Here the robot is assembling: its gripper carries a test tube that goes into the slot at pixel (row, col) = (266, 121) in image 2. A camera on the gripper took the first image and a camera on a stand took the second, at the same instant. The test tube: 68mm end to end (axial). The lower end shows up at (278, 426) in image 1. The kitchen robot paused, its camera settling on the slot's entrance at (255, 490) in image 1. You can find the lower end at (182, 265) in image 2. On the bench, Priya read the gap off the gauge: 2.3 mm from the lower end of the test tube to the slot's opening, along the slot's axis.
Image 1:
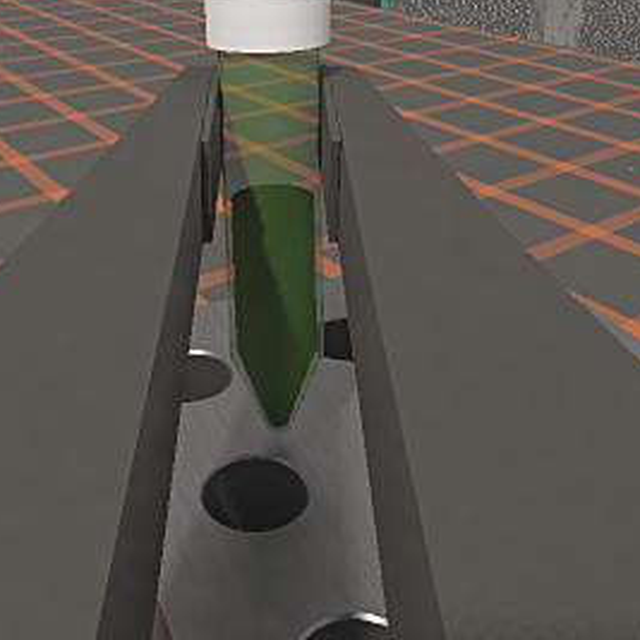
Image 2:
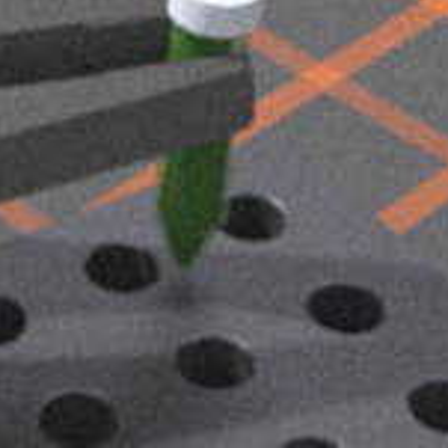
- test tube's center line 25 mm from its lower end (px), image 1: (274, 277)
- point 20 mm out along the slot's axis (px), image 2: (126, 188)
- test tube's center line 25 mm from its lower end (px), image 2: (195, 163)
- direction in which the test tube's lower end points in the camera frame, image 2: [-0.03, 0.88, 0.48]
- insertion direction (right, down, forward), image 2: [0.01, 0.86, 0.51]
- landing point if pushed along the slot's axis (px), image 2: (181, 274)
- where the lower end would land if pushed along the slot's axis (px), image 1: (278, 439)
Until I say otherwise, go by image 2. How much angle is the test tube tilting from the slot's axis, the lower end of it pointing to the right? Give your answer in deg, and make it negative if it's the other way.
-2
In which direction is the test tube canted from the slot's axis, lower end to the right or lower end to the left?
left
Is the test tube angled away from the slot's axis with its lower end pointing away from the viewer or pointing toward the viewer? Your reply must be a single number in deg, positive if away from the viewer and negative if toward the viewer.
-2
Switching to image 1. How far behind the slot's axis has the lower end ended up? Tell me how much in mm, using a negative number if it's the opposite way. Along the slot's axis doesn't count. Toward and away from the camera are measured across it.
11.4
